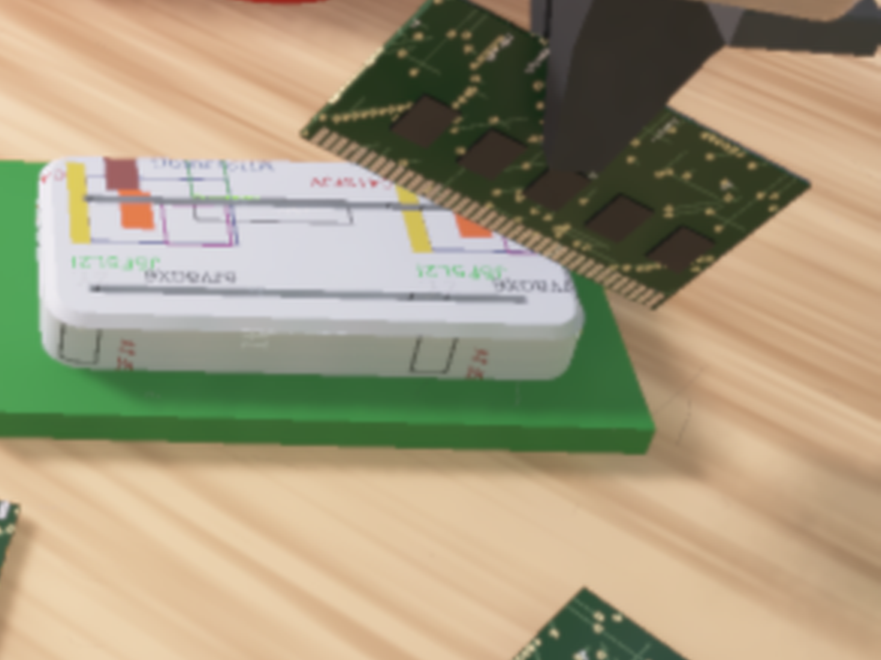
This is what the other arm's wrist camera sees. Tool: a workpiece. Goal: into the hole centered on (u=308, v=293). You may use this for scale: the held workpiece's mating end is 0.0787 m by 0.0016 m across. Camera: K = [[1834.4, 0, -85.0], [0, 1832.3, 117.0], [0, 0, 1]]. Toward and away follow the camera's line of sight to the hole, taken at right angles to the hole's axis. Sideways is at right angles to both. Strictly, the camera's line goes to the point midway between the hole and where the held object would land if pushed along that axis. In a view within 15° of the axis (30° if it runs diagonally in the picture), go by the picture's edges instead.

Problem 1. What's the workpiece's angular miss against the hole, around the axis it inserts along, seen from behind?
2 degrees clockwise

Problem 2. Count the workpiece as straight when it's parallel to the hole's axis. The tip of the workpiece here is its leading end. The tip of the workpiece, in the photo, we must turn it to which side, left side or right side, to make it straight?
right

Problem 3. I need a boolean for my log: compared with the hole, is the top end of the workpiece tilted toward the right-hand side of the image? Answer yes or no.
yes
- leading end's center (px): [481, 224]
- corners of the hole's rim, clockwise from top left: [95, 284], [519, 295], [522, 303], [96, 292]
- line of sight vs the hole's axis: 46°
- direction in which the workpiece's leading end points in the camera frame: [-0.49, 0.63, 0.60]
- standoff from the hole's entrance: 18.9 mm
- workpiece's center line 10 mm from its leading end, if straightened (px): [494, 181]
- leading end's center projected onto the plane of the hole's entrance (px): [459, 301]
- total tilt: 29°
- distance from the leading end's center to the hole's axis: 27.2 mm
